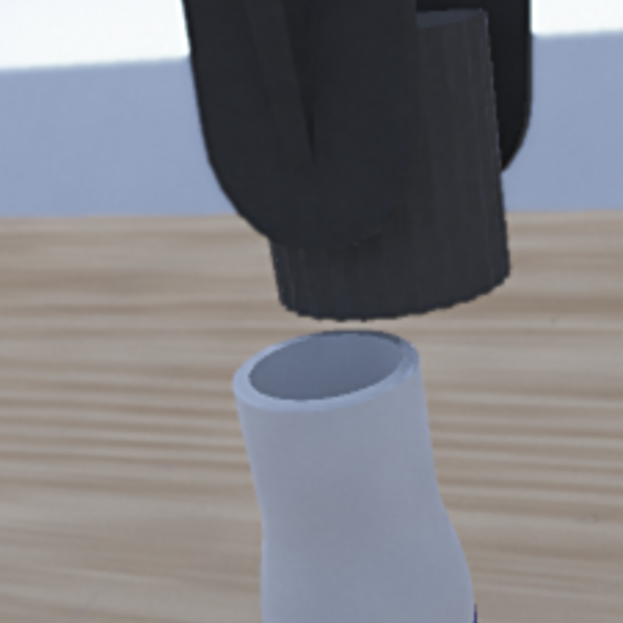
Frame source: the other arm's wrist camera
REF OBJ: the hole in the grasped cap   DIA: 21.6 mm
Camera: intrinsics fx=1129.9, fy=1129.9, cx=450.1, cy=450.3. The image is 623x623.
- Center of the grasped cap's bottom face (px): [395, 282]
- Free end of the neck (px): [325, 365]
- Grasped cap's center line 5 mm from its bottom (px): [389, 240]
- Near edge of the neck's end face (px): [328, 404]
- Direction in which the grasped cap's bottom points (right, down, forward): [0.12, 0.90, 0.42]
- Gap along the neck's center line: 4 mm
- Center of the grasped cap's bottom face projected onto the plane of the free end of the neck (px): [399, 314]
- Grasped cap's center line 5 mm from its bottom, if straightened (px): [389, 241]
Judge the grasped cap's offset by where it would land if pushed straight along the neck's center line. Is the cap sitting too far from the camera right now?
Yes
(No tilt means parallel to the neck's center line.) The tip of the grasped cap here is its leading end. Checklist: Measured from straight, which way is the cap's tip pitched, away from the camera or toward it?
The tip is pitched 4° toward the camera.
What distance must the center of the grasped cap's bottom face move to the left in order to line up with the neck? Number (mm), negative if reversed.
9
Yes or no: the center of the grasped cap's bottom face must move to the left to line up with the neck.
Yes
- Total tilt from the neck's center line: 4°
